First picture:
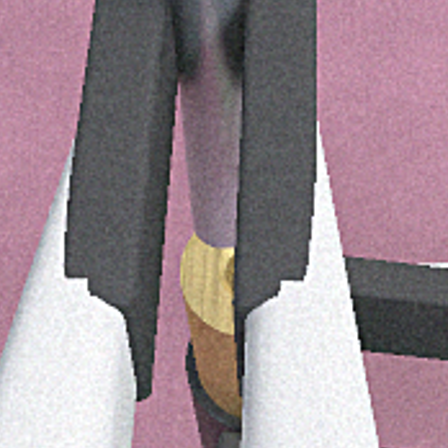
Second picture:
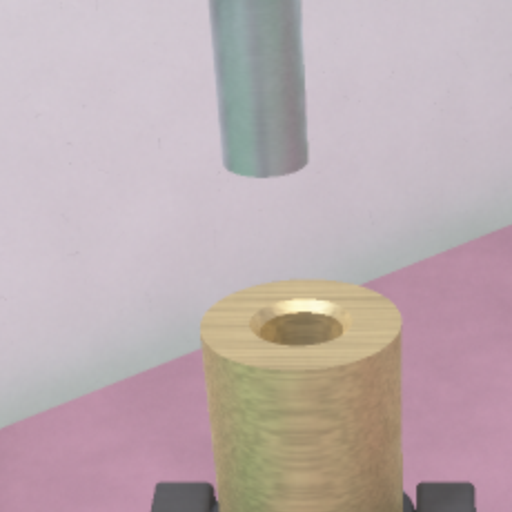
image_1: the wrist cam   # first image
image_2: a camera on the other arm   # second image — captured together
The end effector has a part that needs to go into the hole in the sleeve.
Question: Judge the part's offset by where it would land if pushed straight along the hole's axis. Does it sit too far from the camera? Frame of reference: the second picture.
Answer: Yes.
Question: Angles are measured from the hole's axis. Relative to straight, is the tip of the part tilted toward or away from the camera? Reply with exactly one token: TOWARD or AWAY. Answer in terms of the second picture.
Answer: AWAY
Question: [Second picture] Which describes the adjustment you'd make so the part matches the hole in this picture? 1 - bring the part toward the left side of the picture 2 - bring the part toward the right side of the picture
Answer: 2
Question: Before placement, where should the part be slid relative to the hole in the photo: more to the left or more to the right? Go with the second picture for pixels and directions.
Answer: It should be slid more to the right.
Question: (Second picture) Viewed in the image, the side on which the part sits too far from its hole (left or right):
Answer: Left
